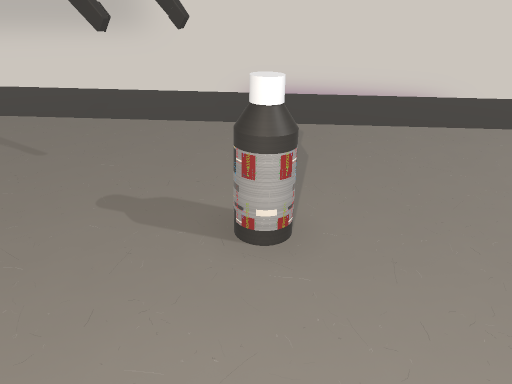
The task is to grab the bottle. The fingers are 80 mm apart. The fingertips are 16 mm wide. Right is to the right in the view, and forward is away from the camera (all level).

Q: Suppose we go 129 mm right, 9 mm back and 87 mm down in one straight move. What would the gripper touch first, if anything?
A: The bottle
